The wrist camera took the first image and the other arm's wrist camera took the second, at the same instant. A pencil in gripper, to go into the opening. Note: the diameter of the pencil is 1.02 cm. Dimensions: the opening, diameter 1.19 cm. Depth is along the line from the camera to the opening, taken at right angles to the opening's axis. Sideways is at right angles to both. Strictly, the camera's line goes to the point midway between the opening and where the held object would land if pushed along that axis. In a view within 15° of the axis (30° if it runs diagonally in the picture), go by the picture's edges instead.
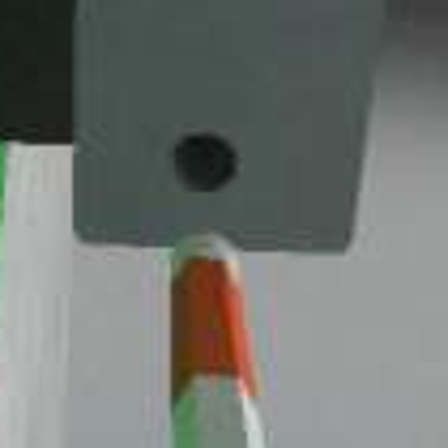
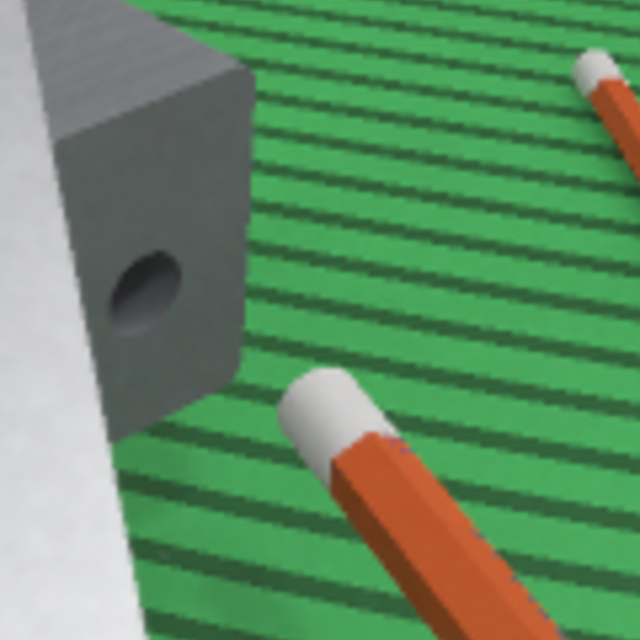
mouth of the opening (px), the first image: [202, 163]
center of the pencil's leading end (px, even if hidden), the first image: [202, 261]
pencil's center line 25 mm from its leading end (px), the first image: [206, 308]
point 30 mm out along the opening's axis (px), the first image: [202, 259]
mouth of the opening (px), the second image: [145, 293]
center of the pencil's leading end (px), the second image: [312, 398]
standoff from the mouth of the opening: 29.0 mm
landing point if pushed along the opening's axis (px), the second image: [152, 289]
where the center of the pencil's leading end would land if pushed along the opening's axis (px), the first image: [203, 169]
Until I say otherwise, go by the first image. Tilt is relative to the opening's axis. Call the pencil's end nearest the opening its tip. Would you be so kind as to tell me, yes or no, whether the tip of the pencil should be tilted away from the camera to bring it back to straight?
No
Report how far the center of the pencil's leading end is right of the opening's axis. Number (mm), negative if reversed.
+0.1
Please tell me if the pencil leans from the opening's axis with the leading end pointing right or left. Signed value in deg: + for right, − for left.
-1.3
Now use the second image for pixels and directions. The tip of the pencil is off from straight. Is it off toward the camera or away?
away
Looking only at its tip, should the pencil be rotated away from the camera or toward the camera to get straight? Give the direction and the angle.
Toward the camera, 12.9°
